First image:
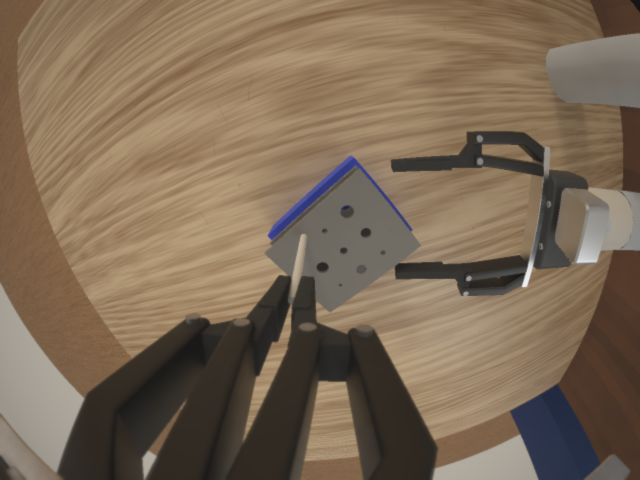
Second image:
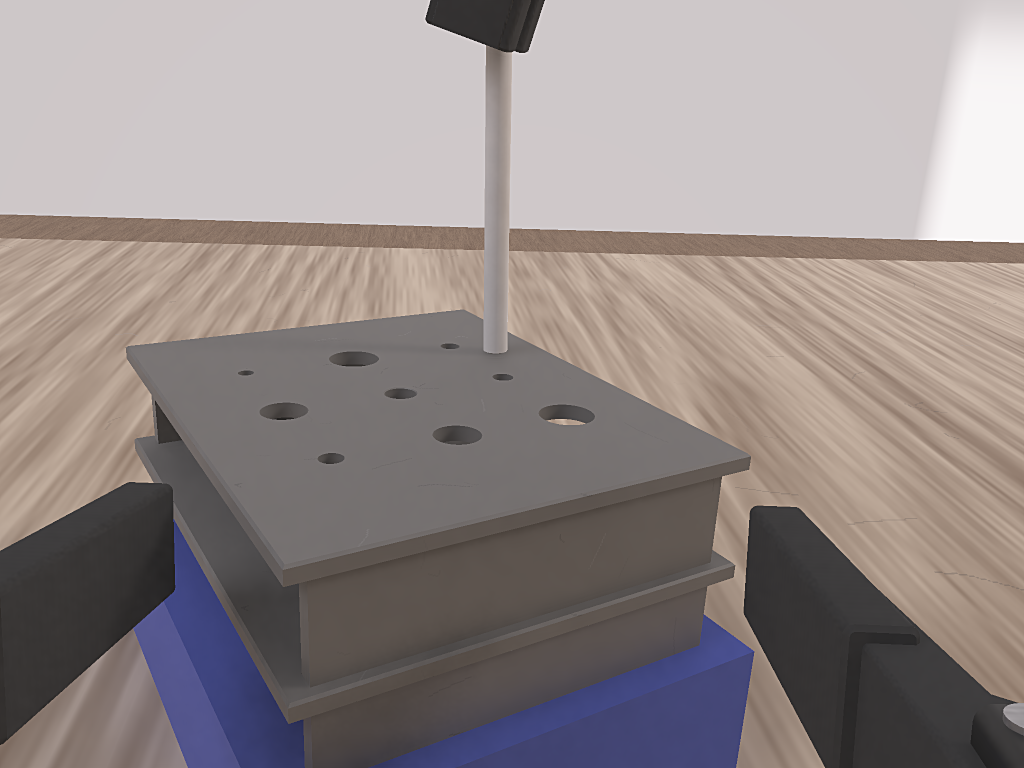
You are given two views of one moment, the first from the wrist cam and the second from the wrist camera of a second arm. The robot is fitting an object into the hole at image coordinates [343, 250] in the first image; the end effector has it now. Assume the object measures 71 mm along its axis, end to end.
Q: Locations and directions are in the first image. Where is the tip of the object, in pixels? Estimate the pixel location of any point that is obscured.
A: (303, 236)

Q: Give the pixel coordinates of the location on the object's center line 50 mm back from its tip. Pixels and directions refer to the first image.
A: (297, 275)

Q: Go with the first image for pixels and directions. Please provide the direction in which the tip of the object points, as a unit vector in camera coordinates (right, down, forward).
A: [0.05, -0.44, 0.90]

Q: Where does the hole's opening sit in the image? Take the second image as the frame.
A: (400, 393)

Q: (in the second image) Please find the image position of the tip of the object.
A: (495, 350)

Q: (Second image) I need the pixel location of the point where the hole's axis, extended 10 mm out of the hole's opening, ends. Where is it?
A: (400, 336)

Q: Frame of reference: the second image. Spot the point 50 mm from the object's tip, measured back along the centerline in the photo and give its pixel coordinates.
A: (498, 84)

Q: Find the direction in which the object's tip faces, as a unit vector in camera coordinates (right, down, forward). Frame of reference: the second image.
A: [-0.02, 0.94, 0.33]

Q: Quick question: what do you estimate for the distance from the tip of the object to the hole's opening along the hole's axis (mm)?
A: 0 mm

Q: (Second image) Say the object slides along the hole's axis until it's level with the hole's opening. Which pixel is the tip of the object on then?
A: (495, 352)

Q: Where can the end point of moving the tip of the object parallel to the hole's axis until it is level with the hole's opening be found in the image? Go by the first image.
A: (303, 236)

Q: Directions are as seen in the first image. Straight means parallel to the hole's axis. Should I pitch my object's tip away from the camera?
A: Yes.

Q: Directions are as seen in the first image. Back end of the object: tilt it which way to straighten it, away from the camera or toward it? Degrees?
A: Toward the camera, 2°

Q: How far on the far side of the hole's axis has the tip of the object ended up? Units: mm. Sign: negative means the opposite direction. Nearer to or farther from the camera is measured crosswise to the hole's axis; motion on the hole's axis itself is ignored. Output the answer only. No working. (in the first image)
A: -11

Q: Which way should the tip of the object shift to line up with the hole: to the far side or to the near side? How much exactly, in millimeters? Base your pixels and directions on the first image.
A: Far side, 11 mm

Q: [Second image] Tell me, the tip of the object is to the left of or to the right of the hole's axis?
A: Right

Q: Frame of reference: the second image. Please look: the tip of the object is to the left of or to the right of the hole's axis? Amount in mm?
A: Right, 17 mm
